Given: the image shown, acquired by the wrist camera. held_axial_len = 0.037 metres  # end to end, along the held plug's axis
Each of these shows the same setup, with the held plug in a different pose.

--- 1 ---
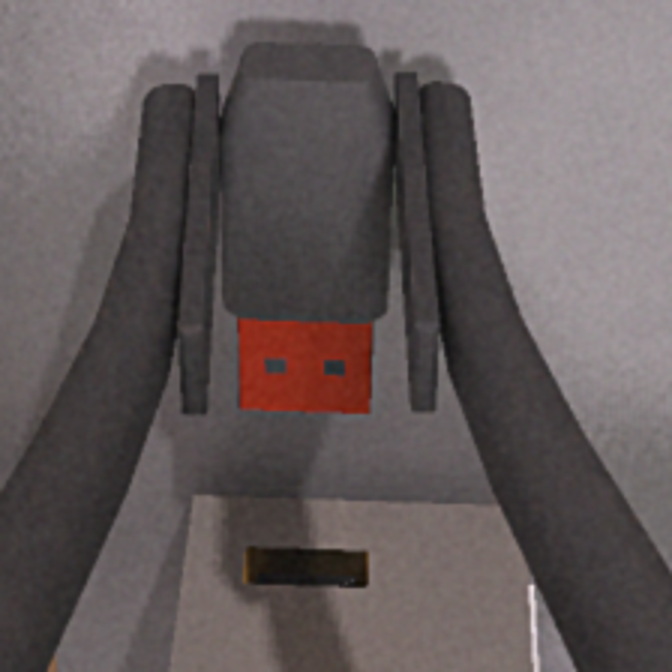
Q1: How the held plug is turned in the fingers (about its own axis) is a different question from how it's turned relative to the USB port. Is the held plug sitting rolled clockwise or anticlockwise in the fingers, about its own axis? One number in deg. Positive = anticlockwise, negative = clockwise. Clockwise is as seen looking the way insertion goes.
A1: -3
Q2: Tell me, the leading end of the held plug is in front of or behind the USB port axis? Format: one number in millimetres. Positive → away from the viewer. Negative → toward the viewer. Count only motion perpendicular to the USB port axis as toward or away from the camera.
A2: 0.0
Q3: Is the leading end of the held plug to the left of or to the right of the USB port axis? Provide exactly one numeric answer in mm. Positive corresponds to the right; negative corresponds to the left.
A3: 0.0
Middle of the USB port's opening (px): (306, 567)
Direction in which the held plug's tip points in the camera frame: [-0.02, 0.84, 0.55]

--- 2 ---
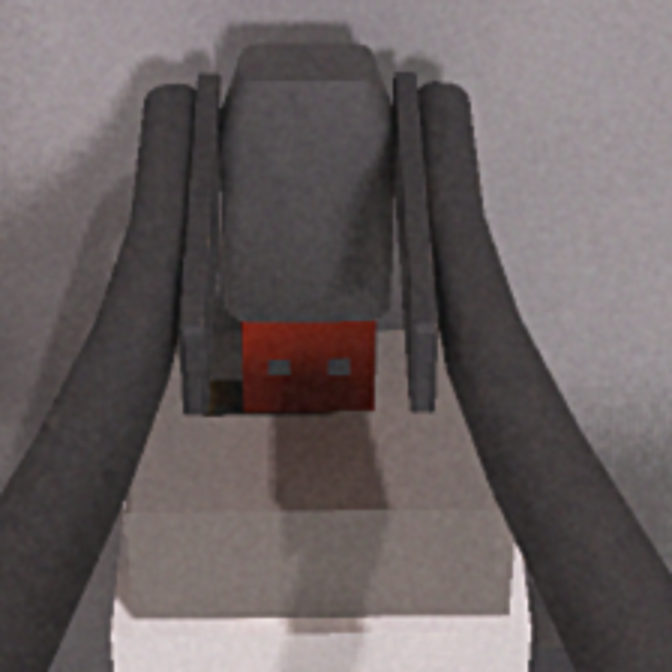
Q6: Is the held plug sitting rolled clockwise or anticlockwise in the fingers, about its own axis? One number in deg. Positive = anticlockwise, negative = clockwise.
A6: 0
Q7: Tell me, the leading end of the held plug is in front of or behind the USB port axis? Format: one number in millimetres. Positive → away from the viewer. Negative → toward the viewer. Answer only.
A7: -0.2
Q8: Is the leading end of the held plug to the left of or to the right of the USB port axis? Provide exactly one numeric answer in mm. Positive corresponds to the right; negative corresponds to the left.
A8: 3.9
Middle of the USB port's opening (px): (267, 397)
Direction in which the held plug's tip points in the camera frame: [-0.01, 0.84, 0.55]

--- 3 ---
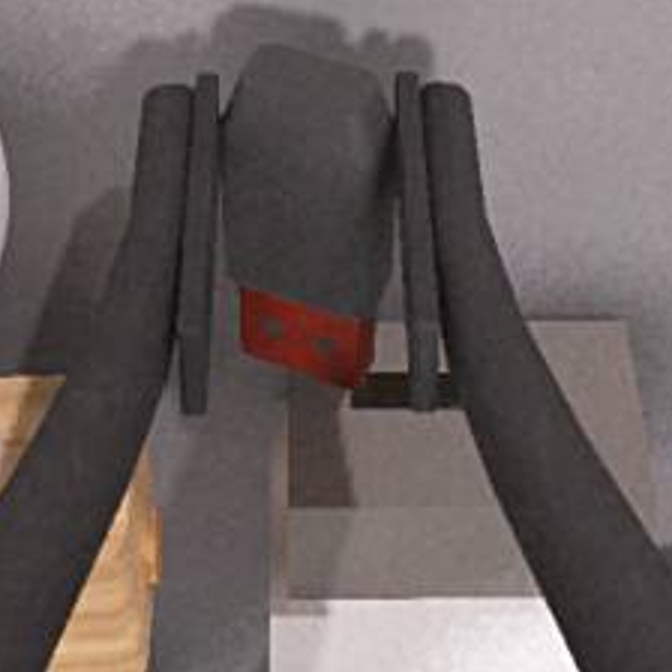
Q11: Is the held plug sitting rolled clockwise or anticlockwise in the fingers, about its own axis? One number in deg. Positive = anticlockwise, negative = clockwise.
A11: -23
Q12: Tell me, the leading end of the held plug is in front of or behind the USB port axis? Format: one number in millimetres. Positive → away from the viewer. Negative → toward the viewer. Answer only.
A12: -1.1
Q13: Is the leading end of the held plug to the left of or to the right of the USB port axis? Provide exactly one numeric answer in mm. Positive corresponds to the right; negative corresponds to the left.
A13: -10.1
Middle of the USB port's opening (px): (412, 390)
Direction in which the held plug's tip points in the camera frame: [-0.02, 0.72, 0.69]

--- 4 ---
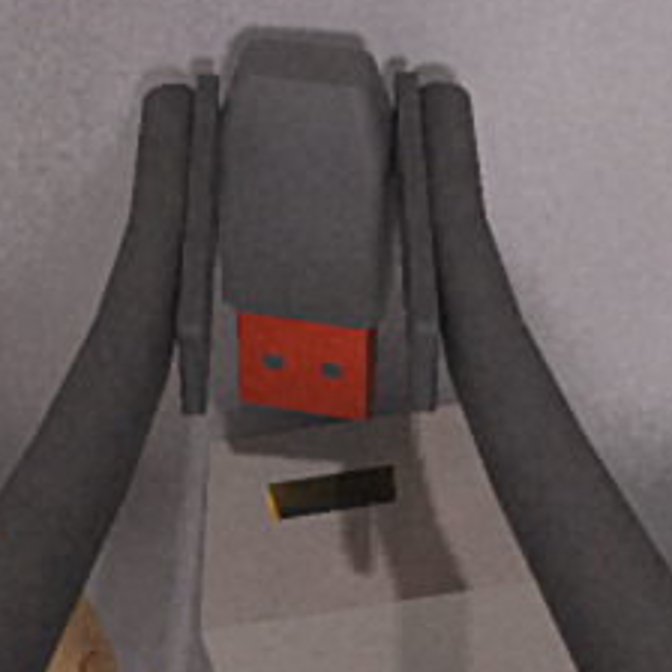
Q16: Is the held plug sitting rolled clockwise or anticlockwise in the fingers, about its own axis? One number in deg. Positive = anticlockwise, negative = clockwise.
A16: -14
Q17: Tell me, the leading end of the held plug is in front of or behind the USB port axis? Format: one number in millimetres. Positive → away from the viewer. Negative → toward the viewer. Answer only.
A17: 1.9
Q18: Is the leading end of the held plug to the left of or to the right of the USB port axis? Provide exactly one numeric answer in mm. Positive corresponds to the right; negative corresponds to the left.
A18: 0.5
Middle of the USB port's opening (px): (330, 492)
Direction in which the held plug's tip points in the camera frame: [-0.01, 0.84, 0.55]

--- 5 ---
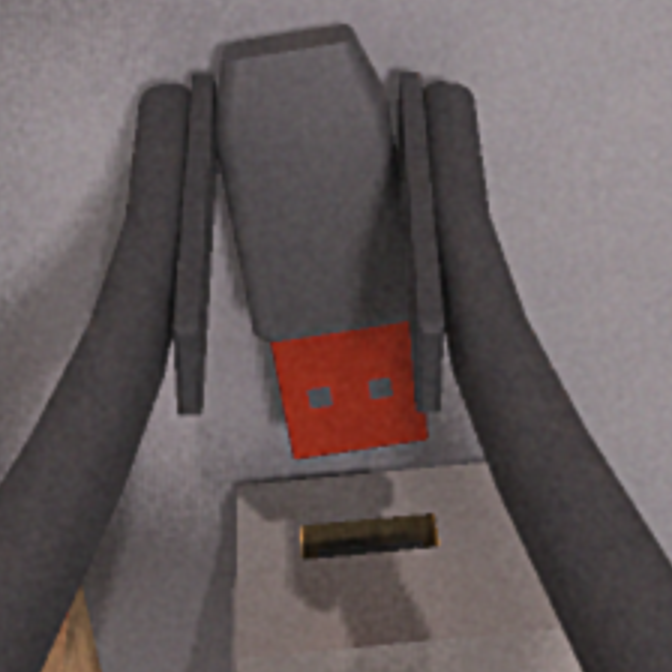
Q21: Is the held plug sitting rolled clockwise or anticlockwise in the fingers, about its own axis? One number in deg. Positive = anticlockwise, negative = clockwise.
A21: -1
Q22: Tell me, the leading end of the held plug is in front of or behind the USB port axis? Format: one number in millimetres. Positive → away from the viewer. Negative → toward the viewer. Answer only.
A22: 0.1
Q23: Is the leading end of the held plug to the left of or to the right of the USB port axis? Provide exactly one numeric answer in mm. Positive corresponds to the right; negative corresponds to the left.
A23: 0.0
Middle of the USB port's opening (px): (369, 536)
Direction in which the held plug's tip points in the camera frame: [0.17, 0.94, 0.29]
